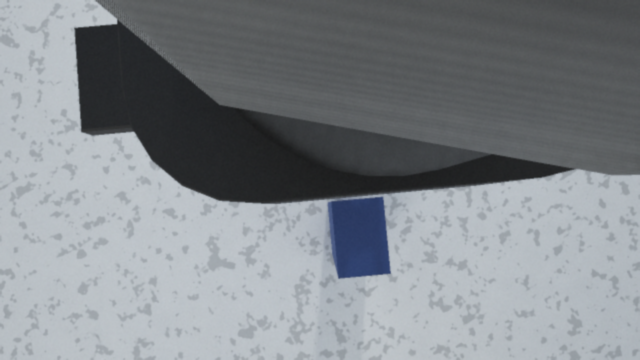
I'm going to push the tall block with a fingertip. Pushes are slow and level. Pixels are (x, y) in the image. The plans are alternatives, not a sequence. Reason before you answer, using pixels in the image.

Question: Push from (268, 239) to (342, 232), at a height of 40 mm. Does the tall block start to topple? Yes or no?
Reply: Center of mass: (352, 230)
The push is 40 mm up, and the edge of the base is 8 mm past the center of mass.
Tipping takes table friction over about 0.2, and most tables have more.
Answer: Yes

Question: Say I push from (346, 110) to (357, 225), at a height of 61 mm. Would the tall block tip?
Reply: Center of mass: (352, 230)
The push is 61 mm up, and the edge of the base is 12 mm past the center of mass.
Tipping takes table friction over about 0.2, and most tables have more.
Answer: Yes.
